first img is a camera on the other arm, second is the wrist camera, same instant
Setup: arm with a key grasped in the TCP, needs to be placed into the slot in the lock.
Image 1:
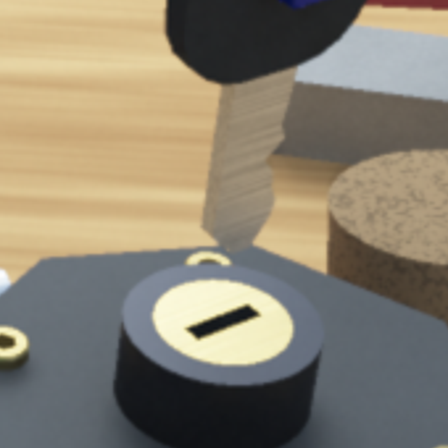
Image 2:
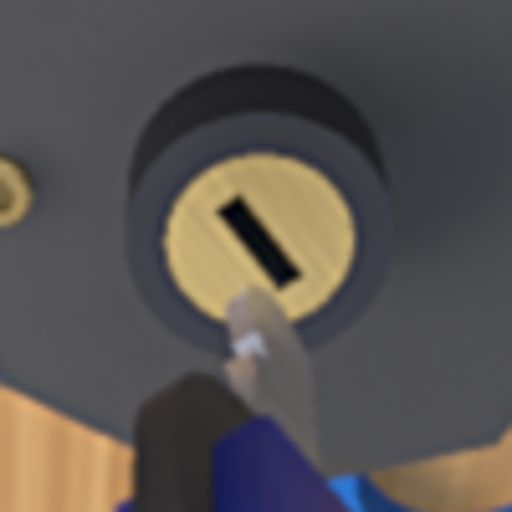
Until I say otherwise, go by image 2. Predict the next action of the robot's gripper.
It's lined up and straight, so guide it straight in.
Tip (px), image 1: (234, 246)
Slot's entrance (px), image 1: (223, 322)
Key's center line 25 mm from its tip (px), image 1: (268, 25)
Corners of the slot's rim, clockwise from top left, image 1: (182, 328), (248, 303), (263, 315), (197, 341)
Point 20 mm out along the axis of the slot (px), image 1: (248, 155)
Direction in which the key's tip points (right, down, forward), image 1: [-0.10, 0.83, 0.55]
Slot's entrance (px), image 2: (259, 243)
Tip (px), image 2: (264, 305)
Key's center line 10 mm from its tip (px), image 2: (268, 378)
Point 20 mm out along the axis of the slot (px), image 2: (269, 383)
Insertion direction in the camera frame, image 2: [-0.02, -0.63, 0.77]
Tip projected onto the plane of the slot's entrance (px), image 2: (260, 243)
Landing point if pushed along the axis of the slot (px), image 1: (222, 322)
